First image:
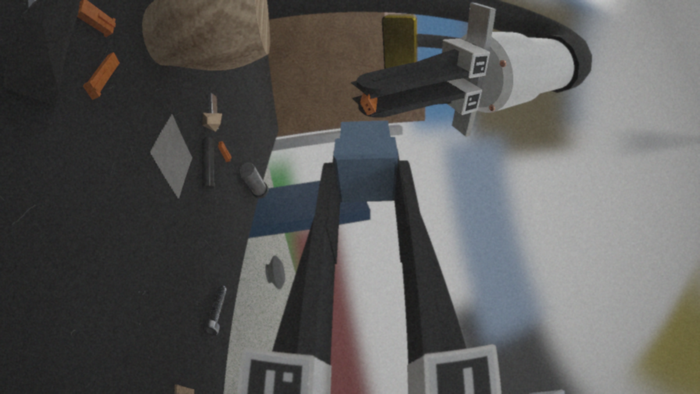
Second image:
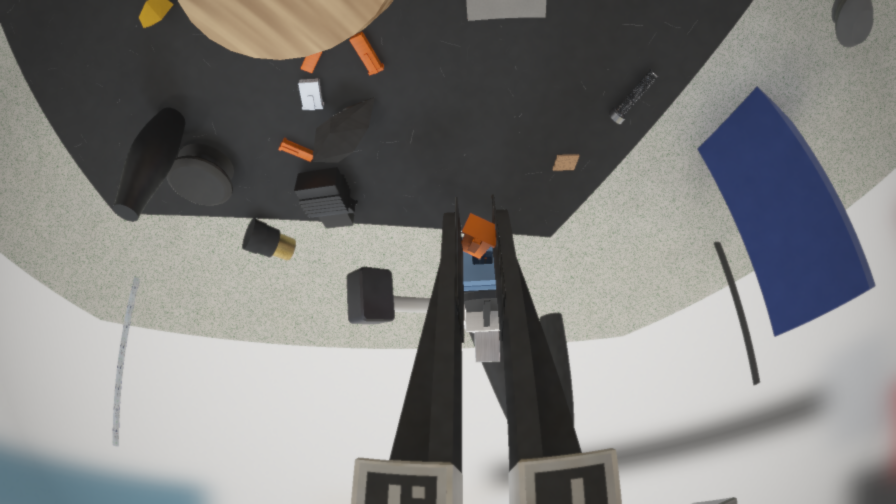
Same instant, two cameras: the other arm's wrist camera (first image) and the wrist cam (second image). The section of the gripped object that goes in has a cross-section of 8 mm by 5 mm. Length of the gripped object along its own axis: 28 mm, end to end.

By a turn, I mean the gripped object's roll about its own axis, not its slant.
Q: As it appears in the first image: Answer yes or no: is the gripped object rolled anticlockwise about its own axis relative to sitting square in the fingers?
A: yes
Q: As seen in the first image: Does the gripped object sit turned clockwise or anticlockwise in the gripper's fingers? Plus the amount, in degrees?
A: anticlockwise, 27°
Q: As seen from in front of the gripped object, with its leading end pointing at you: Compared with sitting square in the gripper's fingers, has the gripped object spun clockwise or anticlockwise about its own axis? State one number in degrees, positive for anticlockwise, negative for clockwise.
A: 27
